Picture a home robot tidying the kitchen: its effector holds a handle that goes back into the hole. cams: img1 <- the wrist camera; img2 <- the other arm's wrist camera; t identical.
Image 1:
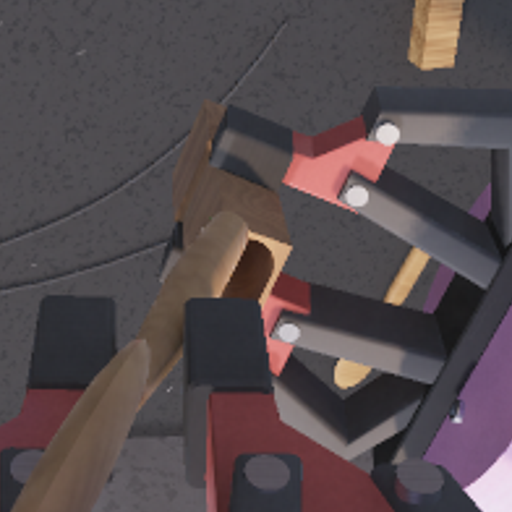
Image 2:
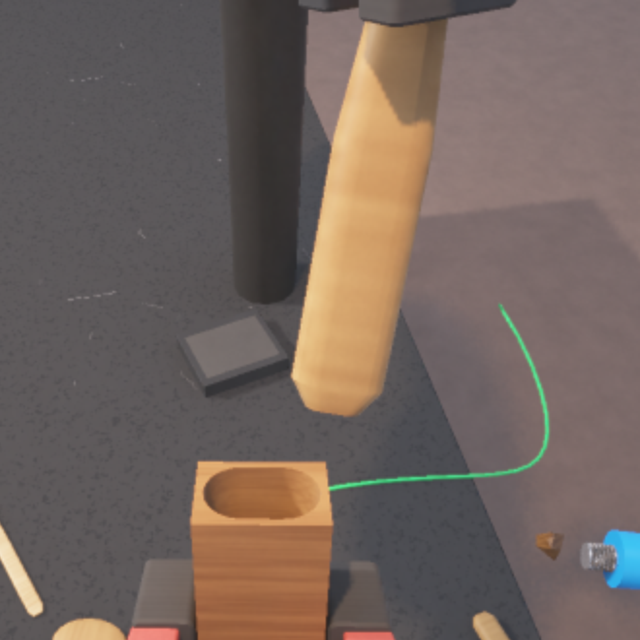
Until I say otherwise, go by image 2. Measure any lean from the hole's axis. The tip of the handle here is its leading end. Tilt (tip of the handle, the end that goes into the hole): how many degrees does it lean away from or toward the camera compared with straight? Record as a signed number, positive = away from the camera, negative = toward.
-18°

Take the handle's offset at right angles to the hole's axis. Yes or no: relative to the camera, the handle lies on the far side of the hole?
Yes

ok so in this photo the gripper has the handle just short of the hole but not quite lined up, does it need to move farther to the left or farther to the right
farther to the left

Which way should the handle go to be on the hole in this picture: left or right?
left

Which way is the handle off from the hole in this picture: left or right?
right

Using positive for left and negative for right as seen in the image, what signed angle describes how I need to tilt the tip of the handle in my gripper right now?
-8°

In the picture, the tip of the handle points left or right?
left
